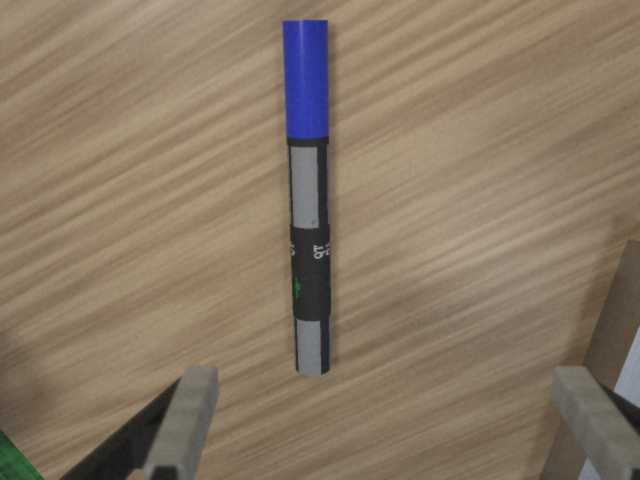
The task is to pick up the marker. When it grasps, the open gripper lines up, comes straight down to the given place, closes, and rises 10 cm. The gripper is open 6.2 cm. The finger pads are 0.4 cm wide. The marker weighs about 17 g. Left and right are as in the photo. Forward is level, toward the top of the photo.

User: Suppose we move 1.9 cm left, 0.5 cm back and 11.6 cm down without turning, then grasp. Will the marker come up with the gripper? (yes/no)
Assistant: no
